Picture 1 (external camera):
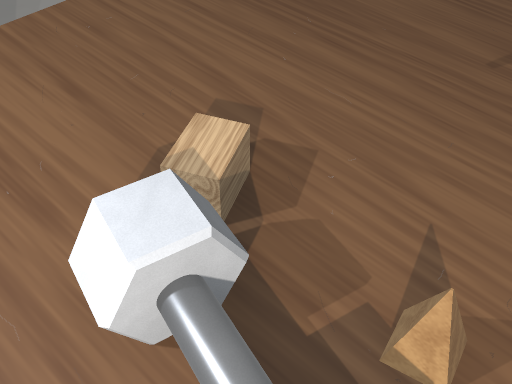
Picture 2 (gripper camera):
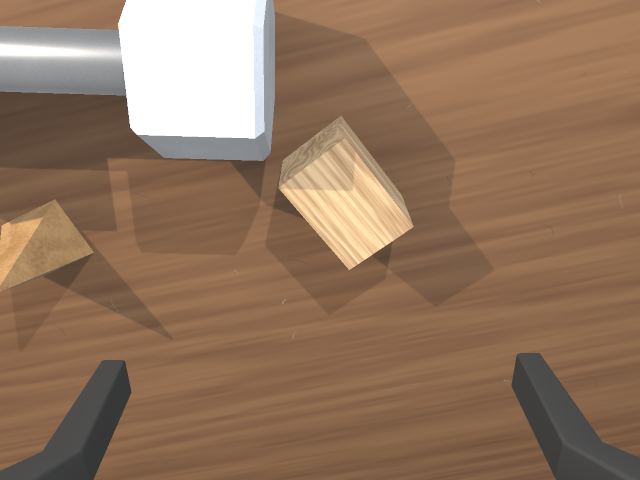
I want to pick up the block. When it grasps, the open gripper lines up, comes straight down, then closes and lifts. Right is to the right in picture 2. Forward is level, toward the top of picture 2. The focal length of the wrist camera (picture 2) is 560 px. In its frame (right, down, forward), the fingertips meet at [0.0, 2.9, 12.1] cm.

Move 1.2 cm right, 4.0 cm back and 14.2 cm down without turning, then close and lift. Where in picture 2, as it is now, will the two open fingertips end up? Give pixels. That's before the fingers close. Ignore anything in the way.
[256, 245] and [431, 242]

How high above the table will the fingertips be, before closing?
1.9 cm

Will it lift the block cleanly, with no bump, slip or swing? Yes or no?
No

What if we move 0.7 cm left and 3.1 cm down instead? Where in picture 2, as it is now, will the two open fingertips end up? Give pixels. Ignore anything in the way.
[136, 299] and [448, 294]

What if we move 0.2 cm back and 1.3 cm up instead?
[109, 430] and [534, 423]

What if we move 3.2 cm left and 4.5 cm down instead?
[63, 274] and [352, 269]

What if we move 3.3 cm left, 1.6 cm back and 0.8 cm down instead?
[11, 409] and [357, 404]

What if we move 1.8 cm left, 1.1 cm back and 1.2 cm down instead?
[74, 382] and [415, 376]
